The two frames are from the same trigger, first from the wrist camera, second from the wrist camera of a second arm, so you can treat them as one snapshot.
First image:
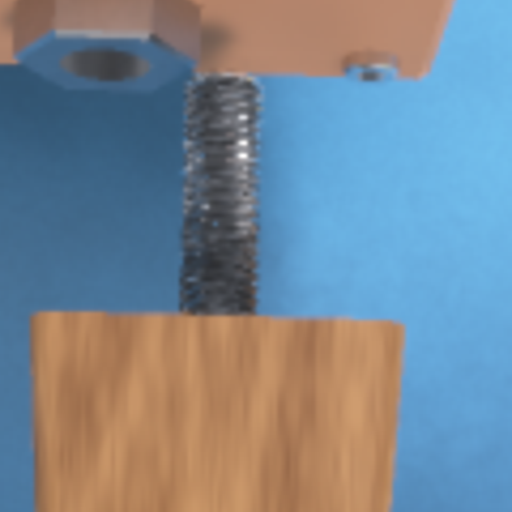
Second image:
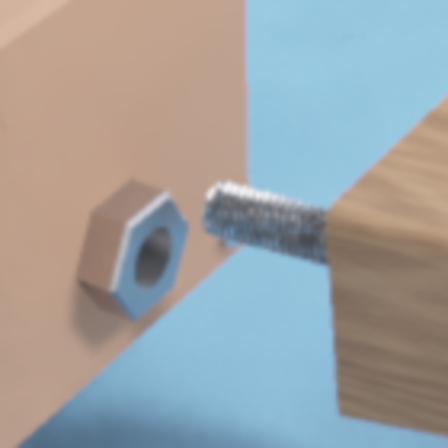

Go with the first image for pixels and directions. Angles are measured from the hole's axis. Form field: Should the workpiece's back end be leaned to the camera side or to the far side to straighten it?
The back end should be leaned 4° to the far side.
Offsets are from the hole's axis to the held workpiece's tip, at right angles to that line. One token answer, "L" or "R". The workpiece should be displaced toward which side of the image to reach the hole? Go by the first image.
L
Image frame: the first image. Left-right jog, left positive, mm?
9 mm
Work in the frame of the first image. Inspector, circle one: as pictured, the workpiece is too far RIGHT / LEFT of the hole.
Right
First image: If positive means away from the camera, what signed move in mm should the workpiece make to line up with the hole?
+2 mm
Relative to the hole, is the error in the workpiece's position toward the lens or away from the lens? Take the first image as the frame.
Toward the lens
